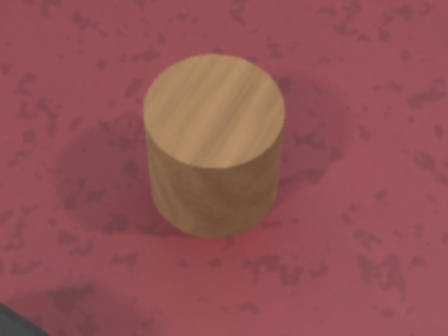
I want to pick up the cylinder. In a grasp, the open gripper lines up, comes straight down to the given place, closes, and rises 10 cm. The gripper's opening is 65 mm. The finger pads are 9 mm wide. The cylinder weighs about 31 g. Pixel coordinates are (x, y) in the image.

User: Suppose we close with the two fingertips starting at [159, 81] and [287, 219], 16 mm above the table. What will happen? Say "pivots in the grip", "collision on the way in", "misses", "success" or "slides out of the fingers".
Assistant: success
